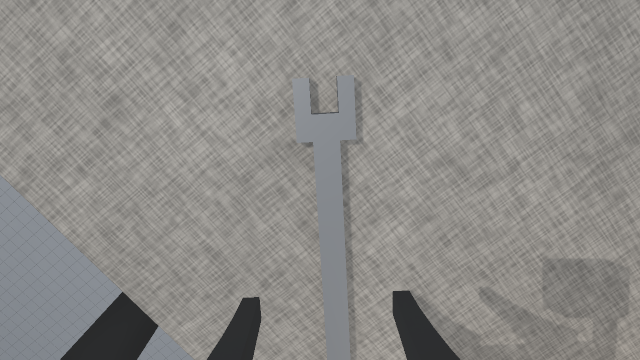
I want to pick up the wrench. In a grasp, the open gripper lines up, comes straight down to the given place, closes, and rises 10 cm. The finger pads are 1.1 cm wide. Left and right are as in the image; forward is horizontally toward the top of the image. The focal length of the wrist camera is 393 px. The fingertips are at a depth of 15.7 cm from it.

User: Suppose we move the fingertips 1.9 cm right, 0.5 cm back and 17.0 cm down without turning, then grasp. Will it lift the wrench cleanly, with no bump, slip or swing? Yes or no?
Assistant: Yes

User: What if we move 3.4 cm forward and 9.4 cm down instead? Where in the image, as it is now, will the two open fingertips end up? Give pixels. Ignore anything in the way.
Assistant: (279, 172) and (366, 168)
